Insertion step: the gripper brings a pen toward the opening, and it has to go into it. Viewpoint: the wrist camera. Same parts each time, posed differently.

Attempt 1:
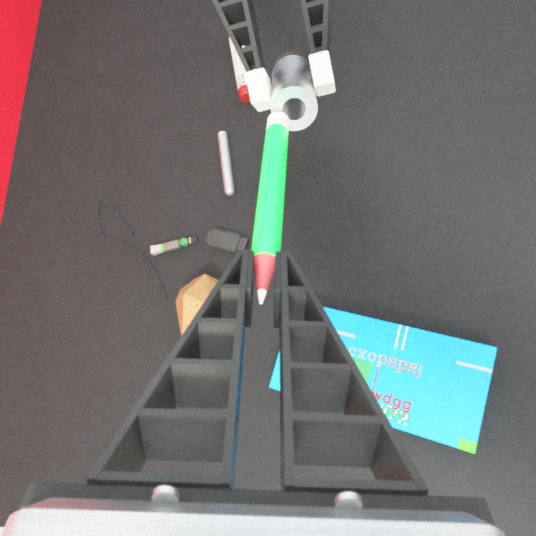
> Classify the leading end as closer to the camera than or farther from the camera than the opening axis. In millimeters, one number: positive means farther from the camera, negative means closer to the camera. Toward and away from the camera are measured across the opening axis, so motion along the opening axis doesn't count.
5.1
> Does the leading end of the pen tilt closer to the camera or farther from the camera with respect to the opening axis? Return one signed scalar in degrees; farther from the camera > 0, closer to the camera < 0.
-5
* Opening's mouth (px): (294, 109)

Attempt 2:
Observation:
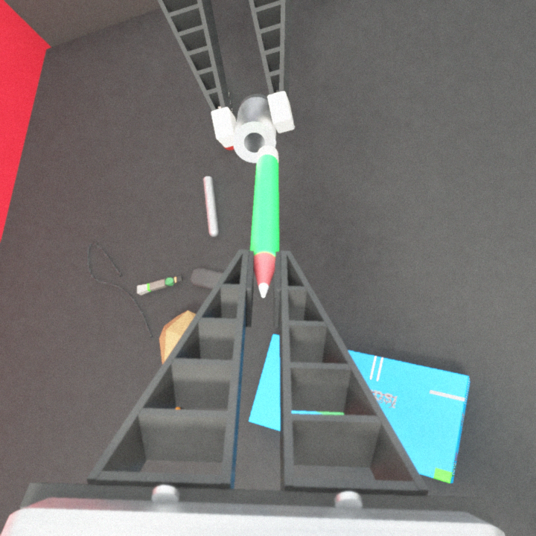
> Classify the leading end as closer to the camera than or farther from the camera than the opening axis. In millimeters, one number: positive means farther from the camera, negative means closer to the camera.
1.4
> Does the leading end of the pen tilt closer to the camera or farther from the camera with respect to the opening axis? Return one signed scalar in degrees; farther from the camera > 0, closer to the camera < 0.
0
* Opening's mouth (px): (254, 142)

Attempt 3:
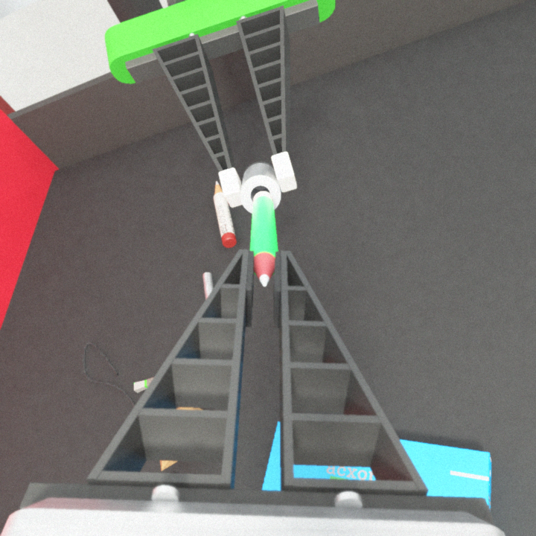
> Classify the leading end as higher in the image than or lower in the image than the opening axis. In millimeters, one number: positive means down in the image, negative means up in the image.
0.1
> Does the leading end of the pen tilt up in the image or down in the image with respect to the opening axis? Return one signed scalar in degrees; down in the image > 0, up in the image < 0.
0
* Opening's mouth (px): (260, 195)

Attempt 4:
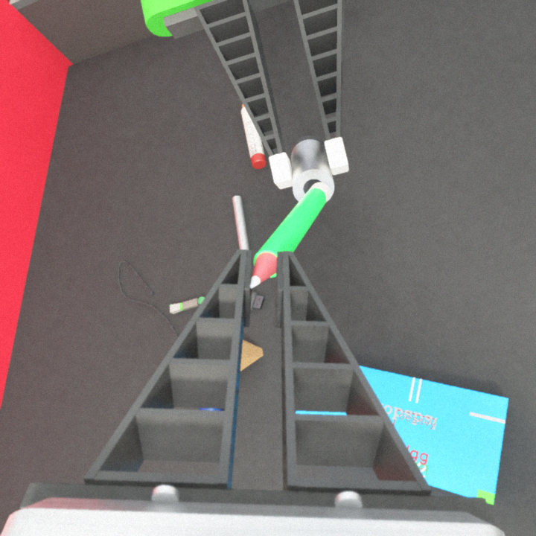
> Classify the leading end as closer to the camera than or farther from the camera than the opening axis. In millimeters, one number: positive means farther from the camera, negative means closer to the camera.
-3.2
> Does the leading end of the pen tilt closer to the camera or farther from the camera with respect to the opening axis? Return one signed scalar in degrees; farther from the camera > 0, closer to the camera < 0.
14
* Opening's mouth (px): (313, 188)

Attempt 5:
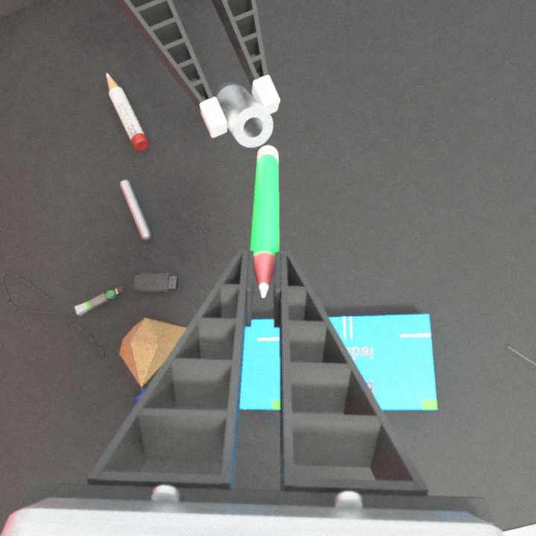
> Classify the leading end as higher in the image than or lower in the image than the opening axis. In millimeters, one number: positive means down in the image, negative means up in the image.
5.5
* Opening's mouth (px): (253, 127)

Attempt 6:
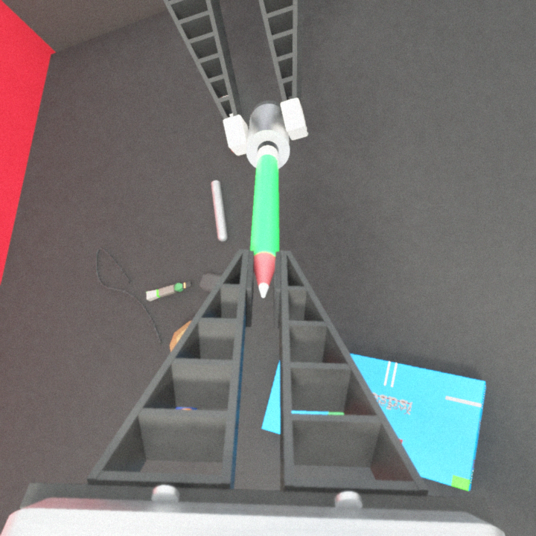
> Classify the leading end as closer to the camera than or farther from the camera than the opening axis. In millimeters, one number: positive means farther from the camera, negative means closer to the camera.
0.0
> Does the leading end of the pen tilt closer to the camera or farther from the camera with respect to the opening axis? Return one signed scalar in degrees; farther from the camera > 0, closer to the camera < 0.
0
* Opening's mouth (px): (267, 151)

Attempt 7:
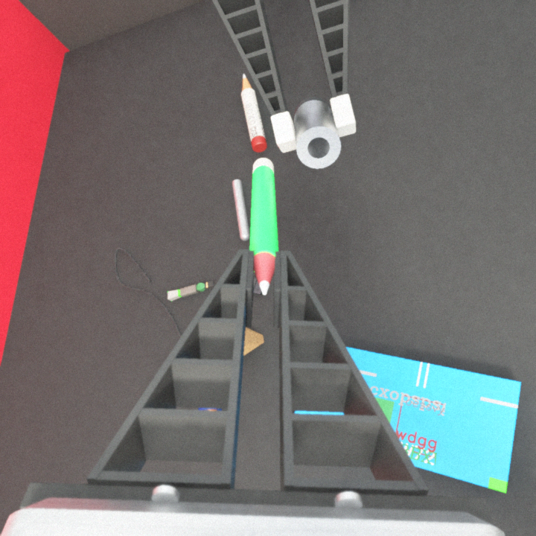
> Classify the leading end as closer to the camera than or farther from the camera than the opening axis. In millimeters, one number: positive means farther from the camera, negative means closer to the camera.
7.3
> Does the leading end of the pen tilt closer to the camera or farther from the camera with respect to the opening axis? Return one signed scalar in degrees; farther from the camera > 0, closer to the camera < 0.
4
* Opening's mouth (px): (318, 147)

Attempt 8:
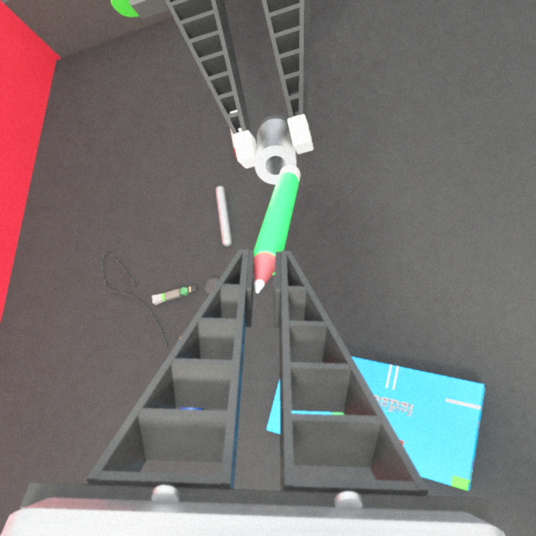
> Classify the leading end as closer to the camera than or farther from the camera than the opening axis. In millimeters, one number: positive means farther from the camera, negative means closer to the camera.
-0.5
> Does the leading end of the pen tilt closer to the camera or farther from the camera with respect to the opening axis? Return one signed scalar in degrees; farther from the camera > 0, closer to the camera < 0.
6
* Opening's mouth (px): (275, 165)
